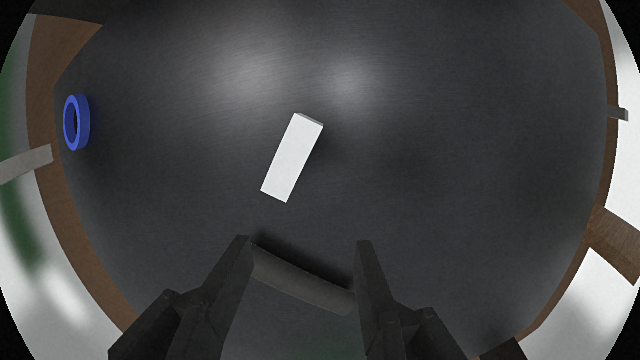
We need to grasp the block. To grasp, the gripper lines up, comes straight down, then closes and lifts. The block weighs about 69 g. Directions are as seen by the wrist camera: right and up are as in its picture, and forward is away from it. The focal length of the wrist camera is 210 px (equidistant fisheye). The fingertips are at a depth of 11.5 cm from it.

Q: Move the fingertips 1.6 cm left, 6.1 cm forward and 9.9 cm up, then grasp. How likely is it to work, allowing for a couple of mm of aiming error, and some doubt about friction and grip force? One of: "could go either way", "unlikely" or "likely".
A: could go either way

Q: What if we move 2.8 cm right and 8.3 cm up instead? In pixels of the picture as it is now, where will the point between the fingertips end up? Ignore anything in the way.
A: (350, 110)

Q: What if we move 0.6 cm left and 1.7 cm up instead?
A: (290, 227)
